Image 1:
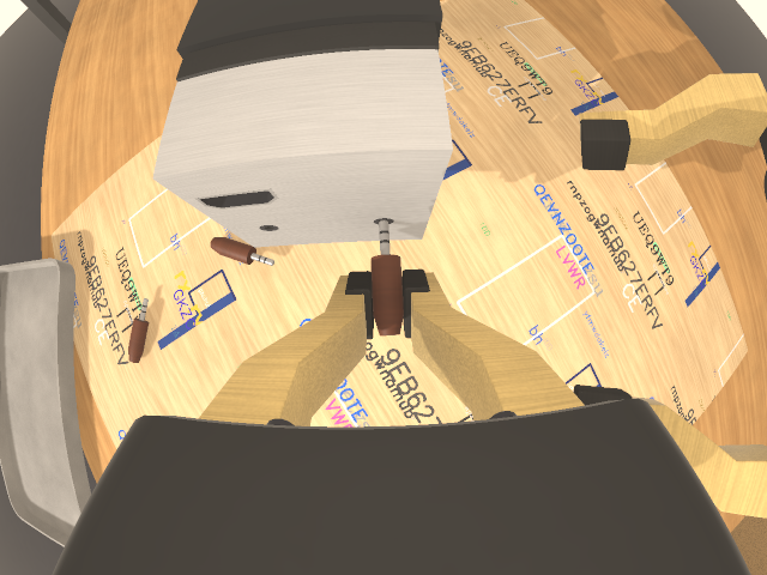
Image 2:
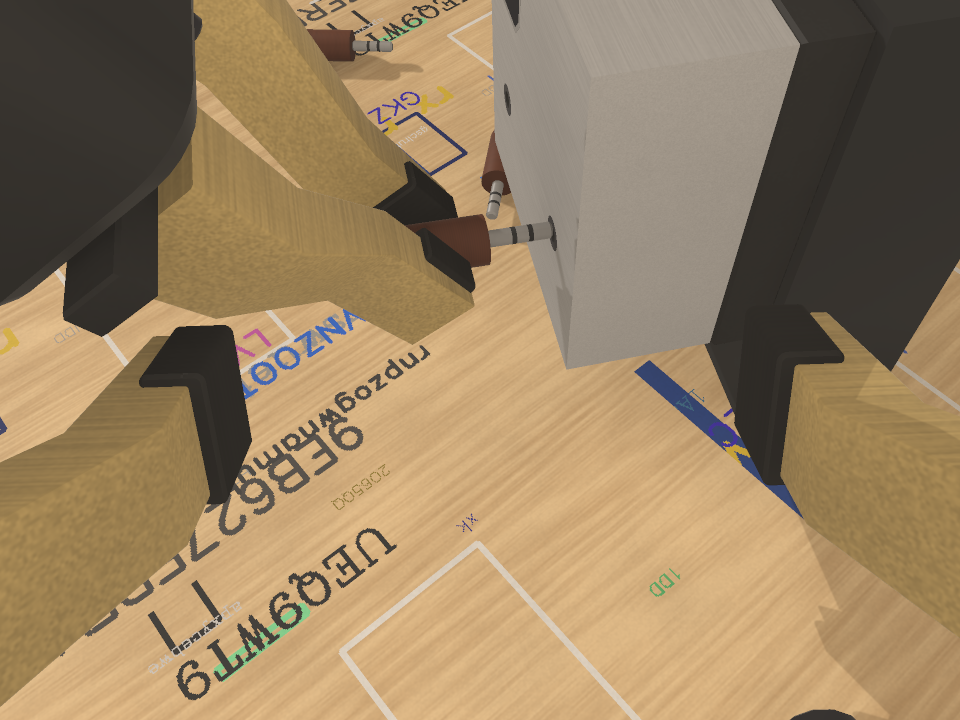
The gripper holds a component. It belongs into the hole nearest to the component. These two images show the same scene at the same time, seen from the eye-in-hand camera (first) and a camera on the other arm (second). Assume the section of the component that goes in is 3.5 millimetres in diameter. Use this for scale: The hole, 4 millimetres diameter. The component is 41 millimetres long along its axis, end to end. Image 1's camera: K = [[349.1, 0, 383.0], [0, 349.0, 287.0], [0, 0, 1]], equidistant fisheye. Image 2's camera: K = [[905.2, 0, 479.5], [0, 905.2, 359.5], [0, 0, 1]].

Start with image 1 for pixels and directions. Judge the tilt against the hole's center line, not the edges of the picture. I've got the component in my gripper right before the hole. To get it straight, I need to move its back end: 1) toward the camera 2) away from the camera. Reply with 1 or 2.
2
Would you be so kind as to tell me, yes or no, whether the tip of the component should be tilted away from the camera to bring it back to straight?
No
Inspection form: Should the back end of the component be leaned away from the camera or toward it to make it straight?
The back end should be leaned 3° away from the camera.
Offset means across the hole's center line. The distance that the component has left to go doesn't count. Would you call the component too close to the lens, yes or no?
Yes
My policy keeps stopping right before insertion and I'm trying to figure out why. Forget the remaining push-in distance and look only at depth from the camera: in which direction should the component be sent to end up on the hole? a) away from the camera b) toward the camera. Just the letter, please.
a
